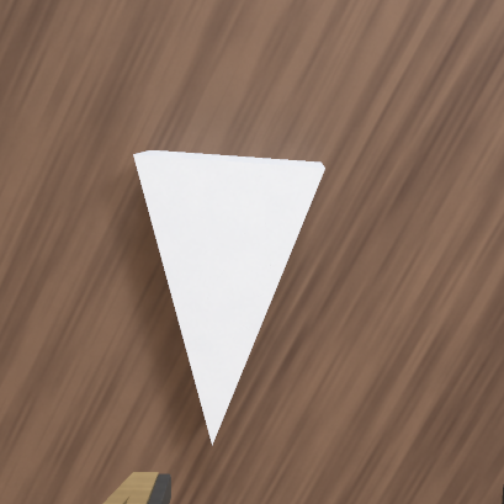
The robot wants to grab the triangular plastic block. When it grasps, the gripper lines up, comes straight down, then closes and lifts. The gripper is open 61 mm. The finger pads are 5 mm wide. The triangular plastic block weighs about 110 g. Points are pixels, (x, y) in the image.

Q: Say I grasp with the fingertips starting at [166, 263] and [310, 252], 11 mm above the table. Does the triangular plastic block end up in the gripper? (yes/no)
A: yes
